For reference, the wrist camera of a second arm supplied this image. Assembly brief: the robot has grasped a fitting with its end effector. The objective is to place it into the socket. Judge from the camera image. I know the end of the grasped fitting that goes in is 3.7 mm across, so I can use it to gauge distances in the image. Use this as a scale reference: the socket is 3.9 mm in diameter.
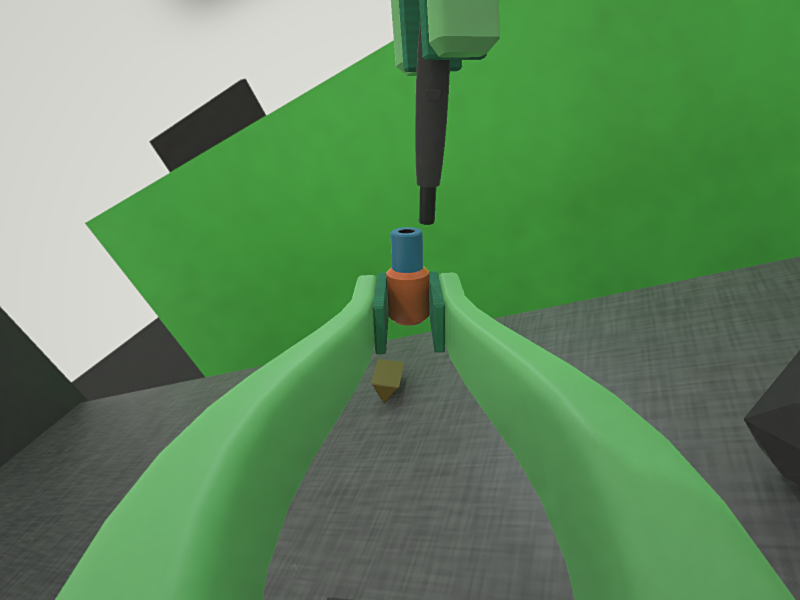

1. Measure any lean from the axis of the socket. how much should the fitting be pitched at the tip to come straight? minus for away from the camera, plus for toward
+8°
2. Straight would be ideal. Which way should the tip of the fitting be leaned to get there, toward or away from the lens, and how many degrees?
Toward the lens, 8°
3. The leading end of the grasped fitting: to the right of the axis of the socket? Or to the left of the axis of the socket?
right
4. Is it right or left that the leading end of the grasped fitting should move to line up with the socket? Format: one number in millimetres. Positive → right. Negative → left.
-5
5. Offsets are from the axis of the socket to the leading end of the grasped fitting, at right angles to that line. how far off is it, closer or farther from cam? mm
closer, 11 mm
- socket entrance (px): (406, 231)
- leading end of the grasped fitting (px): (426, 222)
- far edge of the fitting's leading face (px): (426, 219)
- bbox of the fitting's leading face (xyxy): [418, 219, 434, 225]
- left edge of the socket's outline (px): (398, 231)
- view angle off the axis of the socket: 75 degrees
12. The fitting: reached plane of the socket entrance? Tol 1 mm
no
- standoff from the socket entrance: 5 mm
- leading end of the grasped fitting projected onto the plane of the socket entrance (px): (426, 243)
